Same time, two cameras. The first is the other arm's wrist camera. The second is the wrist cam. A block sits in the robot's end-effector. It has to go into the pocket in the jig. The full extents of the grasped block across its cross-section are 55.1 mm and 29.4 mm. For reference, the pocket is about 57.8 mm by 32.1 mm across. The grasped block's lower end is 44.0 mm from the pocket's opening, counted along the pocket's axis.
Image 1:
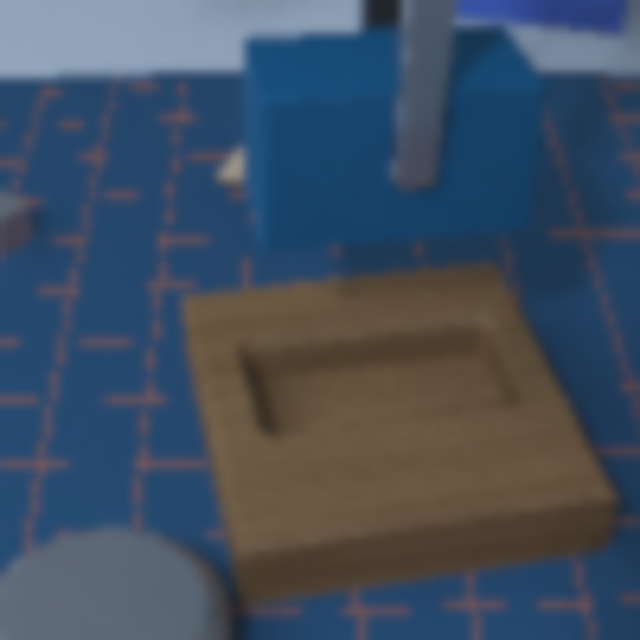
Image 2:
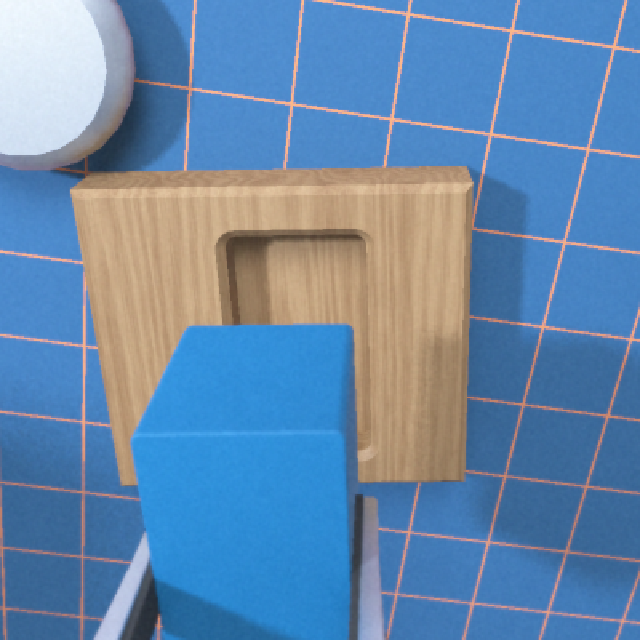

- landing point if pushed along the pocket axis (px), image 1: [377, 372]
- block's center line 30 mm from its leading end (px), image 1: [391, 73]
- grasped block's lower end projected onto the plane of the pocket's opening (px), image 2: [301, 349]
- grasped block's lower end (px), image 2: [279, 456]
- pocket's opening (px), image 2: [301, 353]
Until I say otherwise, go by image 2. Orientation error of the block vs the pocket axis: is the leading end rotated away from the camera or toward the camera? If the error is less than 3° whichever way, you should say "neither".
neither
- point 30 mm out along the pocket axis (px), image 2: [287, 420]
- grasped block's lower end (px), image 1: [383, 203]
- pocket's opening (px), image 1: [382, 371]
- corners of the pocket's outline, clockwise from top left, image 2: [222, 239], [366, 237], [371, 454], [244, 456]
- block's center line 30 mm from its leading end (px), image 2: [256, 573]
